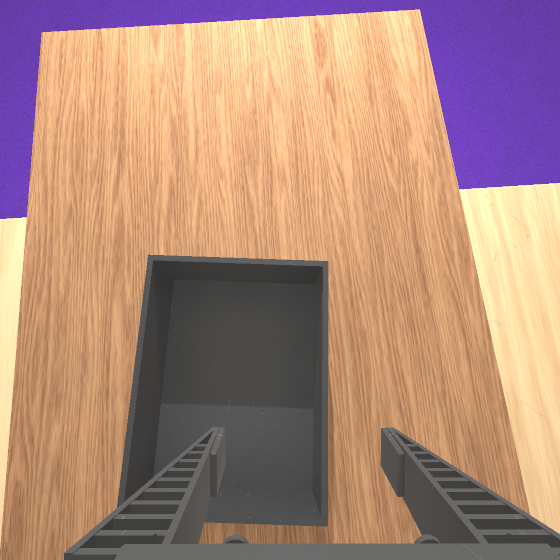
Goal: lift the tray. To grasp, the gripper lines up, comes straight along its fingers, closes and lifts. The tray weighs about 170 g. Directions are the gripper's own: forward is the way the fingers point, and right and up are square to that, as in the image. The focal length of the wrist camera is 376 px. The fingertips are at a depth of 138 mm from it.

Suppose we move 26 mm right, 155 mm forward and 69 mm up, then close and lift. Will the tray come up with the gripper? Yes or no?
No

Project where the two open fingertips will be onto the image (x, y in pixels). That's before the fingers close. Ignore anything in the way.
[286, 265] and [359, 265]
